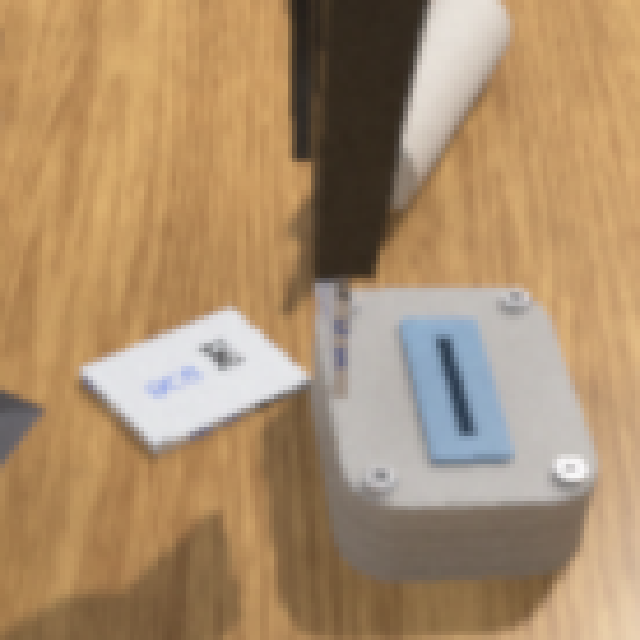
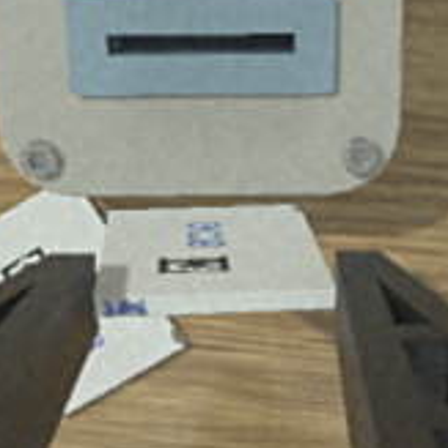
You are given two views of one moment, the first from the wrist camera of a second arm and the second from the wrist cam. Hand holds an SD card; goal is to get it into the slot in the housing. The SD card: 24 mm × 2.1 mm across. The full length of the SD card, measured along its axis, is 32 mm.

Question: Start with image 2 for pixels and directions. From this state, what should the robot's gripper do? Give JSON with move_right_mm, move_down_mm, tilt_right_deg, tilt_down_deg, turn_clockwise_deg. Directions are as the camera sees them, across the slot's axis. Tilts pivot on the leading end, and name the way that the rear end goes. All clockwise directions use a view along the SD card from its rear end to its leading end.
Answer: {"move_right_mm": -0.7, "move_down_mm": -20.8, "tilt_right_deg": -6, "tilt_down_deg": -3, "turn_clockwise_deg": 0}

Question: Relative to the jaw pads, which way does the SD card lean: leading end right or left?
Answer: left
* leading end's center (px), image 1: (330, 343)
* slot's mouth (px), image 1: (455, 384)
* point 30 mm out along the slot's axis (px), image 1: (476, 229)
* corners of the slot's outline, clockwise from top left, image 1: (434, 336), (450, 336), (477, 435), (459, 435)
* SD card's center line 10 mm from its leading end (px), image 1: (331, 295)
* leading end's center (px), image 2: (204, 215)
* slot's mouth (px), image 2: (200, 44)
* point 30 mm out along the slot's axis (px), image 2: (181, 66)
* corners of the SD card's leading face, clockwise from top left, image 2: (108, 210), (298, 204), (298, 220), (109, 226)
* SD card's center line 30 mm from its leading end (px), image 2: (215, 297)
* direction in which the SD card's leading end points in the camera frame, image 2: [-0.10, -0.30, 0.95]
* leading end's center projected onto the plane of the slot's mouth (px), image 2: (209, 199)
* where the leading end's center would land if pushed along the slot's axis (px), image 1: (327, 391)

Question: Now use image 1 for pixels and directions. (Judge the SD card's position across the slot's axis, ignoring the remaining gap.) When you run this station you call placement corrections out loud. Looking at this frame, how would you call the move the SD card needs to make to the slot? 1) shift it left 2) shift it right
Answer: 2

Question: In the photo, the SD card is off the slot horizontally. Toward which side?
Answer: The left side
